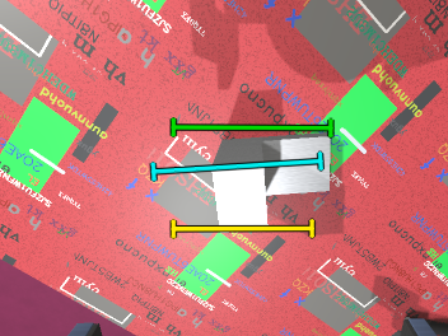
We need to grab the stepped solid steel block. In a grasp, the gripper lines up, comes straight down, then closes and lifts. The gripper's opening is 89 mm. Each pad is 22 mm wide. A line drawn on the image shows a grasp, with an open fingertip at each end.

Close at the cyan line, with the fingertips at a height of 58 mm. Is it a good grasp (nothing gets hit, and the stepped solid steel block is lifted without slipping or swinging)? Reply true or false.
true
